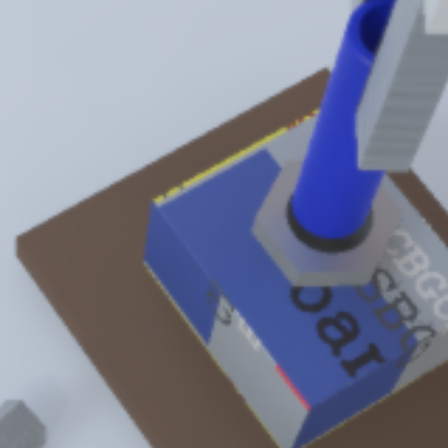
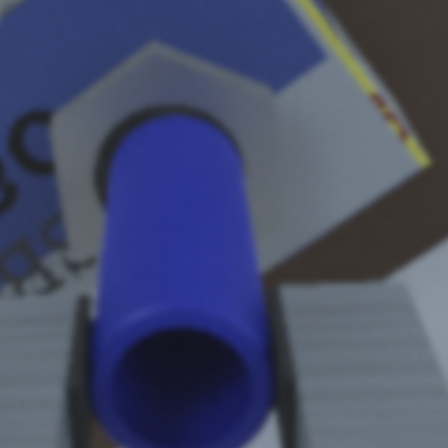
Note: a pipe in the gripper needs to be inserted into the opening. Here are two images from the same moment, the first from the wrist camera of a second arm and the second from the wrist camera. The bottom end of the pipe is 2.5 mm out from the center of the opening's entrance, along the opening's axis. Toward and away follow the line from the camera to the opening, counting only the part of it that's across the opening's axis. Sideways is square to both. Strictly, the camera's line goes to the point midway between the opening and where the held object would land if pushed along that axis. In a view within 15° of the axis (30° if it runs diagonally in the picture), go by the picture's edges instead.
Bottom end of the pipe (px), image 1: (330, 204)
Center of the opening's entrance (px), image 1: (329, 214)
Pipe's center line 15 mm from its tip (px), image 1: (344, 164)
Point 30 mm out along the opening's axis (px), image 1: (359, 132)
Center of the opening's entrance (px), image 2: (168, 176)
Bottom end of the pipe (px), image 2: (176, 179)
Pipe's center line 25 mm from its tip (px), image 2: (178, 254)
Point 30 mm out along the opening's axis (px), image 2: (169, 267)
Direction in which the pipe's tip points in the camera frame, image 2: [0.08, -0.36, 0.93]
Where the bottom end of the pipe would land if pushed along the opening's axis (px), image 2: (176, 173)
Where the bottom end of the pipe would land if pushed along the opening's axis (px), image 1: (327, 210)
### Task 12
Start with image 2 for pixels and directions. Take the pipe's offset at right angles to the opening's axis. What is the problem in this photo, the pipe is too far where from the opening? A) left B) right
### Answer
B
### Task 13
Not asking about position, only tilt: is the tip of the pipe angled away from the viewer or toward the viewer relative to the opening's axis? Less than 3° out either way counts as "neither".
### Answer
neither
